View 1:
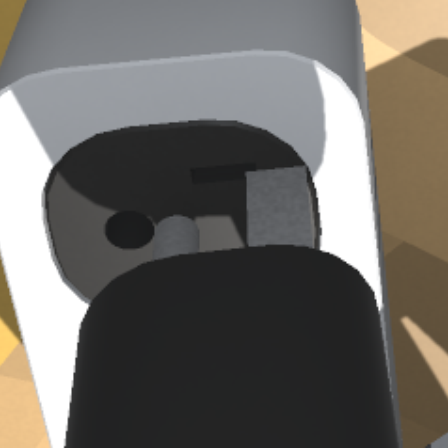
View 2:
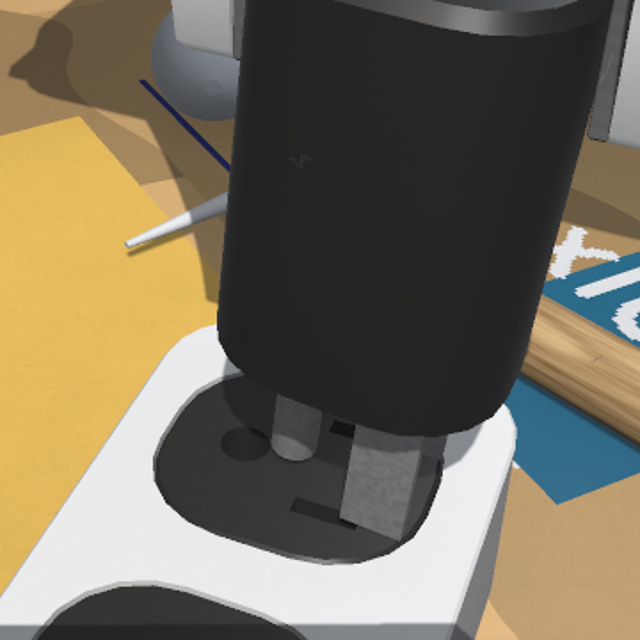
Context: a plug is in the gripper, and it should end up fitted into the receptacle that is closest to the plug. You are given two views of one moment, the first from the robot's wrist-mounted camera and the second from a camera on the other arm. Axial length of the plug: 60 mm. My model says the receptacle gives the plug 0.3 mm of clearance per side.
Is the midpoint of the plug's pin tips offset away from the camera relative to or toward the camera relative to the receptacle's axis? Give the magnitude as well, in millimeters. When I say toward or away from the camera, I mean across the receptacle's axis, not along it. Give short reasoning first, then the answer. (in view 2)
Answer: View 2: tip at (345, 467), receptacle at (297, 459)
View 1: tip at (232, 224), receptacle at (184, 224)
Let g be the gap along the axis, d the offset away from view 2's camera, and s the offset to the right in view 2
s ≈ 5.0 mm
In view 2 it looks -0.5 mm out along the axis: 0.72 g + 0.69 d - 0.02 s = -0.5
In view 1 it looks -0.5 mm out along the axis: 0.64 g - 0.66 d - 0.39 s = -0.5
Solving: g = 0.8 mm, d = -1.4 mm
Answer: toward, 1.4 mm
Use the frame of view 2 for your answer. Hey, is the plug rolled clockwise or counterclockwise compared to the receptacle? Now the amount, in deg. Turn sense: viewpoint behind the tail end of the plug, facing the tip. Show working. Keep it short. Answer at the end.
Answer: Across its tip, its midline runs from (273, 439) to (421, 496)
Matched to the receptacle, that would run from (271, 442) to (422, 494)
So it's rolled about 3° clockwise
Answer: clockwise, 3°
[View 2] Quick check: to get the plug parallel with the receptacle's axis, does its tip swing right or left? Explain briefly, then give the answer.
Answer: Tip at (345, 467)
50 mm back along its center line: (421, 44)
If it were straight, that would be at (379, 34)
The difference has a component of 41.4 px right
At about 12.22 px/mm, that's 41.4 / 12.22 = 3.4 mm
Its tail end leans asin(3.4 / 50) = 4° that way, so its tip points left
Answer: right
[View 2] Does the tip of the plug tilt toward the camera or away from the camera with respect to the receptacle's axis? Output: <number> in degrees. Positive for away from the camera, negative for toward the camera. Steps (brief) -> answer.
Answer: If it were straight, the plug would be seen about 46° from end-on
It's seen about 45° from end-on
Its tail end leans 46 - 45 = 1° toward the camera, so its tip points away from the camera
Answer: 1
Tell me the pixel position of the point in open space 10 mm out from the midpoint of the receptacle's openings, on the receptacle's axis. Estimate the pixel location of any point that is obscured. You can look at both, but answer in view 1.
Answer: (174, 289)
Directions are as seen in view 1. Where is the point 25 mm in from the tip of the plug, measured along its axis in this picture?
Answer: (234, 402)
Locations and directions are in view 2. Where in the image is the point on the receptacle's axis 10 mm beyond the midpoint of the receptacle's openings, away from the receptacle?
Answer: (301, 387)
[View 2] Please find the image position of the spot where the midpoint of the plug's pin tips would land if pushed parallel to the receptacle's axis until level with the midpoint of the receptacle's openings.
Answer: (345, 472)
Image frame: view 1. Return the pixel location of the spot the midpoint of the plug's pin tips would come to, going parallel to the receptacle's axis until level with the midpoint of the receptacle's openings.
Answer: (232, 219)
